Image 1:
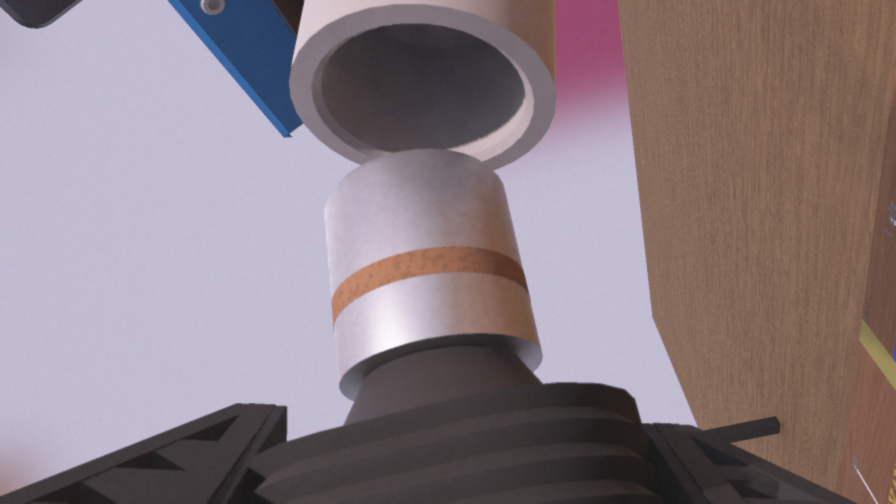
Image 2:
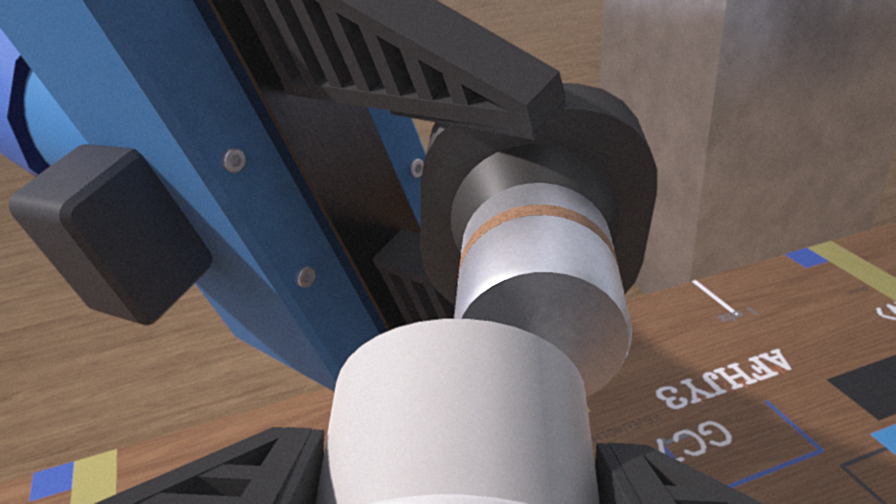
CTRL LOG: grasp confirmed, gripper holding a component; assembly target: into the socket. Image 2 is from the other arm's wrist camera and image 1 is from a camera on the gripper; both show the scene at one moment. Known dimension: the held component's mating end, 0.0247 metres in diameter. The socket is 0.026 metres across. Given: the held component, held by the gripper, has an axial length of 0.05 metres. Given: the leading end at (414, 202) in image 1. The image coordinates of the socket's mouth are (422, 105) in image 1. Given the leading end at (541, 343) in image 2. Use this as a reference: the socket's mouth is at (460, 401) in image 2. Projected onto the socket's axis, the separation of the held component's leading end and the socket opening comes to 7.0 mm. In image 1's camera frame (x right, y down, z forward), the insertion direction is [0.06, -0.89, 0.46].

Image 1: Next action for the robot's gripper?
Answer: Swing the component's rear end 11.9 degrees left and 2.1 degrees away from the camera, pivoting on its leading end. Shift the component 11.8 mm toward the camera. Then push it straight in.

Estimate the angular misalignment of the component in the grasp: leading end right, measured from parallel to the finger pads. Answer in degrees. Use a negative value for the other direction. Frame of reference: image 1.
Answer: -11.2
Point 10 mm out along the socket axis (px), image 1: (416, 171)
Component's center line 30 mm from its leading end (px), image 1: (448, 415)
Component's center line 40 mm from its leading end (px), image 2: (533, 208)
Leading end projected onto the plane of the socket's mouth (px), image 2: (545, 385)
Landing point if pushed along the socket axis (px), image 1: (418, 159)
